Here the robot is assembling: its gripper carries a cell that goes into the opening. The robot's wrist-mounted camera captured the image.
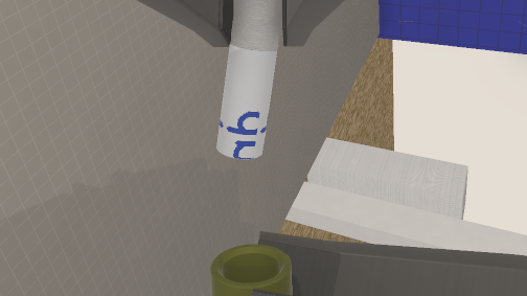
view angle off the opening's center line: 61°
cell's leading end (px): (239, 150)
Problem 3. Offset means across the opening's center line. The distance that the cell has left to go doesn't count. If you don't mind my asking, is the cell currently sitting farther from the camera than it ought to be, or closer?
farther
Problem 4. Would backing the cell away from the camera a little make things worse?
Yes
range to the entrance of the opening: 15.9 cm
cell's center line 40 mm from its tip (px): (256, 22)
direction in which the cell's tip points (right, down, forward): [-0.14, 0.98, 0.12]
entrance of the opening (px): (251, 263)
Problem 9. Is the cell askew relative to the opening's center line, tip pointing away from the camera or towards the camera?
away
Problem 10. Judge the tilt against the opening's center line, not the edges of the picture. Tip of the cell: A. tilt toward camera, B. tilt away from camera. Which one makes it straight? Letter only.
A
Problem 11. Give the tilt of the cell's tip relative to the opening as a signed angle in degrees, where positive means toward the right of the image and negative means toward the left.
-9°
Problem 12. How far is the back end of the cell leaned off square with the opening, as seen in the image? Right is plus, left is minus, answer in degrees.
9°
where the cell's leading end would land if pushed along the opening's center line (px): (241, 238)
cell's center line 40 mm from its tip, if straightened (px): (236, 20)
